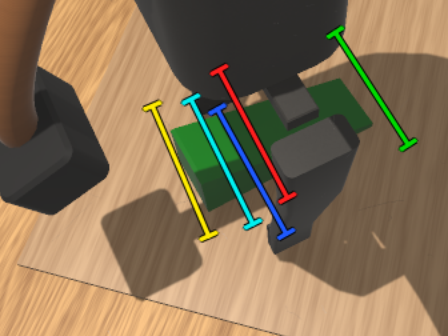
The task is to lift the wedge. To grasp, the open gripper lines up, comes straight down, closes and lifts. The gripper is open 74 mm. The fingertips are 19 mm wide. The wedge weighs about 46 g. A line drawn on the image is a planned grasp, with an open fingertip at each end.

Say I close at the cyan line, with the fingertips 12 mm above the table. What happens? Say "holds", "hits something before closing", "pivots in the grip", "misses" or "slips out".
holds
